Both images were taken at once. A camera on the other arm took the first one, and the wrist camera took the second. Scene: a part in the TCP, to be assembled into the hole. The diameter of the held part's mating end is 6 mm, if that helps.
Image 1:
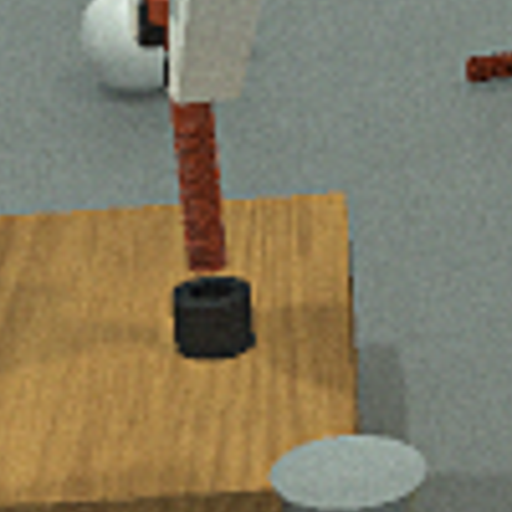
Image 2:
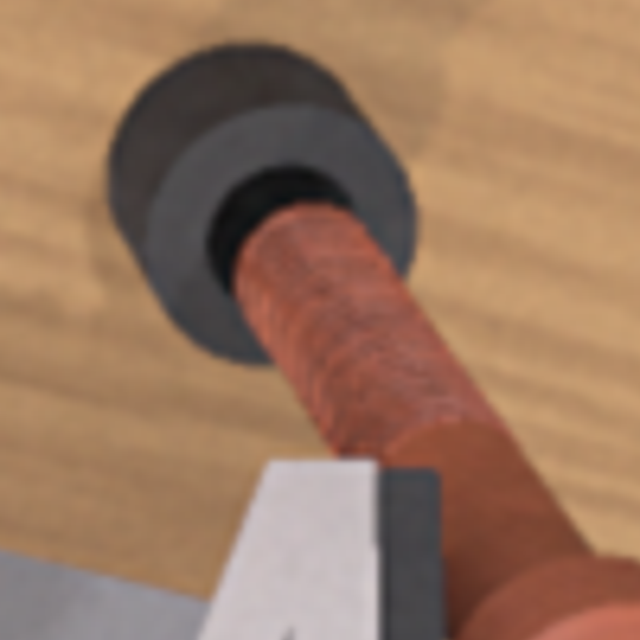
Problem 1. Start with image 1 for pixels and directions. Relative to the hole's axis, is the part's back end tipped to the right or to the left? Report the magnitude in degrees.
0.0°
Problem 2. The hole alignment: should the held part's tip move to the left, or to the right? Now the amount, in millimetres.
0.0 mm
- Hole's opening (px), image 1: (210, 291)
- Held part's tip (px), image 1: (208, 266)
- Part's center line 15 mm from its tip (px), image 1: (198, 167)
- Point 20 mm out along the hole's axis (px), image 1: (197, 159)
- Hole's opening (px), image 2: (283, 238)
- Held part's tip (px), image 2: (307, 273)
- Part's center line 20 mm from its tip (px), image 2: (439, 474)
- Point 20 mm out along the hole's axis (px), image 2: (410, 431)
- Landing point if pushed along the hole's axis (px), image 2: (284, 239)
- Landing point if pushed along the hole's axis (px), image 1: (210, 291)
